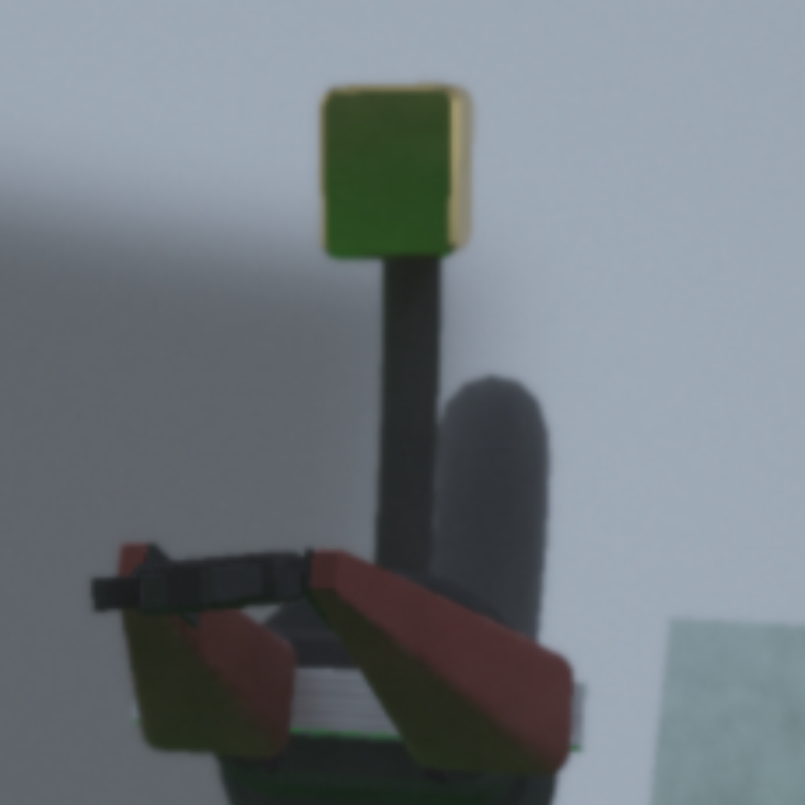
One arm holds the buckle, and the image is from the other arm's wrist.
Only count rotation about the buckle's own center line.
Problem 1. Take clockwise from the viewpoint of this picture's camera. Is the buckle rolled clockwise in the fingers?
no
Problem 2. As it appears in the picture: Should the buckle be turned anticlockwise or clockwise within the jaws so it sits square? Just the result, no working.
clockwise
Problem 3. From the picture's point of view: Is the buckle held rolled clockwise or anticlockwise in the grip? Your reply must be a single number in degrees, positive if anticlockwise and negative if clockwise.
7
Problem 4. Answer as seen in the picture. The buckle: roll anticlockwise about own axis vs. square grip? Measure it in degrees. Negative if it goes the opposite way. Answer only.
7
